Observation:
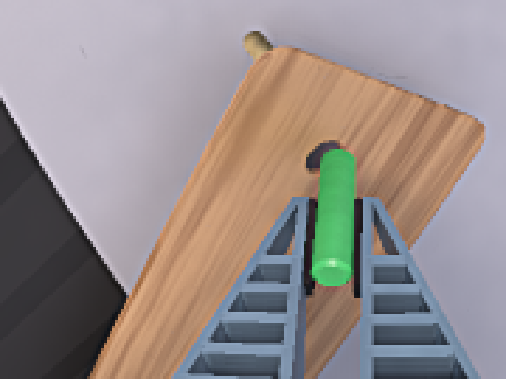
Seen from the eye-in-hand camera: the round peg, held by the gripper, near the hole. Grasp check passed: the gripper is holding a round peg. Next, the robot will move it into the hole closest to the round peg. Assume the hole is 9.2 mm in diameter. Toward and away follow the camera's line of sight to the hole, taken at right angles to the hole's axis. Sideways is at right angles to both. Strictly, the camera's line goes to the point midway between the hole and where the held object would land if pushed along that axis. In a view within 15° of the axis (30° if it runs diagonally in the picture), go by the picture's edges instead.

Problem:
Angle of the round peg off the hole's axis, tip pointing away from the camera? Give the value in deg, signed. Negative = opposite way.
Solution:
17
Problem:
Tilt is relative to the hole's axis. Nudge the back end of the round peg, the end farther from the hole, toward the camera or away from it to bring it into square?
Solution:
Away from it
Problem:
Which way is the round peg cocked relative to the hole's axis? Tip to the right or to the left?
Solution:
right
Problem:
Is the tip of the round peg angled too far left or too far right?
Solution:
Too far right
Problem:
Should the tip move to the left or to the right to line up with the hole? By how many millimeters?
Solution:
left, 2 mm
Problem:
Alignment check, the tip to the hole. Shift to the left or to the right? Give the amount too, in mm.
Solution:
left, 2 mm
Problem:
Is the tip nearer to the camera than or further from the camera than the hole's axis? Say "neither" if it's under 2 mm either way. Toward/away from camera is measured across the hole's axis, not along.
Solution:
neither
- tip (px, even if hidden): (338, 160)
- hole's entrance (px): (325, 159)
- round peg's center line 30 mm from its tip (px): (332, 256)
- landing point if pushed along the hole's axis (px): (335, 156)
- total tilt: 31°
